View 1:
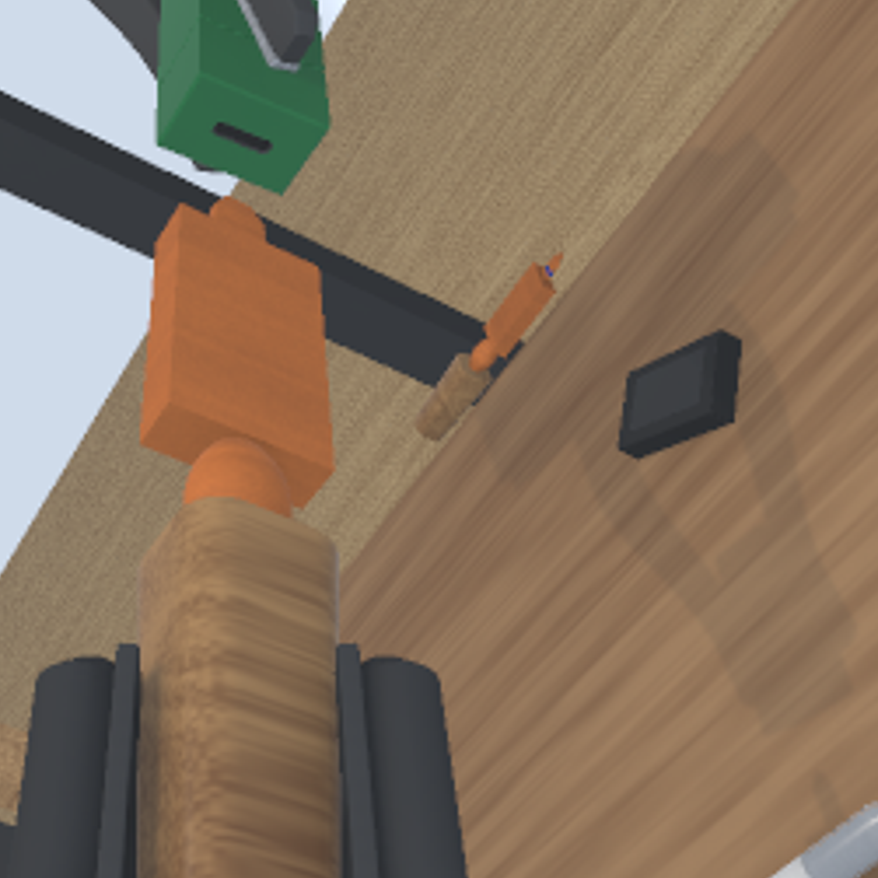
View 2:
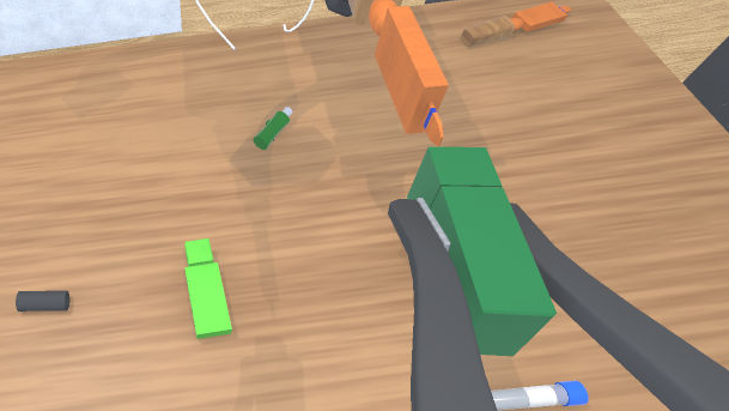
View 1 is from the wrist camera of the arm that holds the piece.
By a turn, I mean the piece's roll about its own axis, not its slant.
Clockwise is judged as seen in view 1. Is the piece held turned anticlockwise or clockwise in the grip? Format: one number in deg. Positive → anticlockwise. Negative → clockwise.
-29

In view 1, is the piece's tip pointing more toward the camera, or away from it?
away

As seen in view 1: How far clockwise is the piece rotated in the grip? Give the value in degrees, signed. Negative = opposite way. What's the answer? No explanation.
29
